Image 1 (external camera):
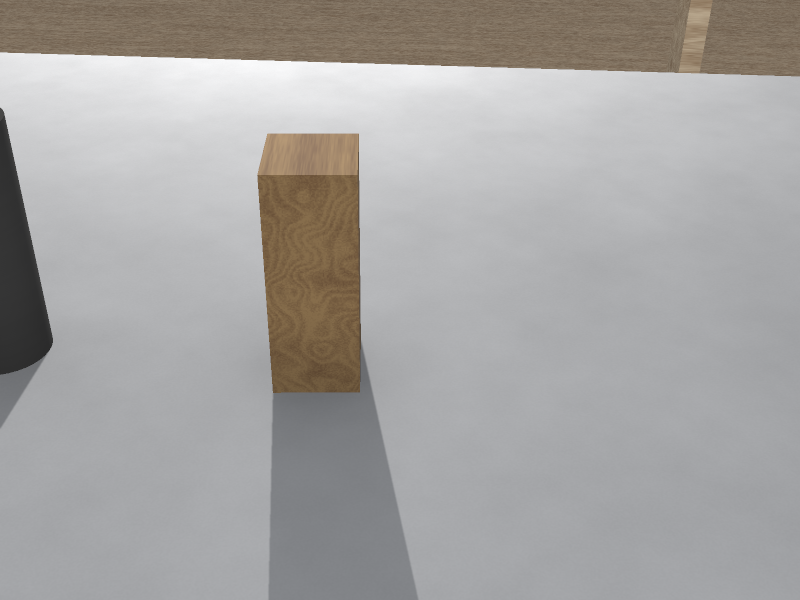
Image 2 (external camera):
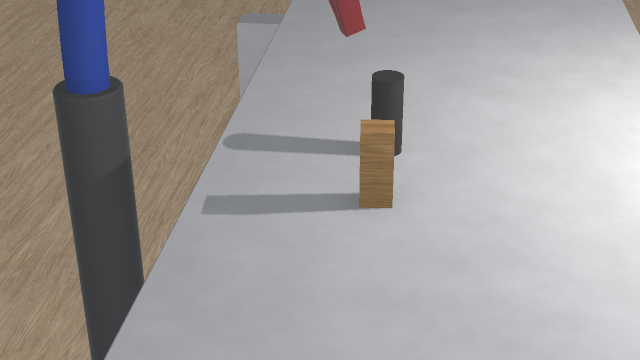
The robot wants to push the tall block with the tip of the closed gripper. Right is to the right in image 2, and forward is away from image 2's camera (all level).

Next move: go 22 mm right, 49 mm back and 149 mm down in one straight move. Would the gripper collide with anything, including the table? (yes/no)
yes
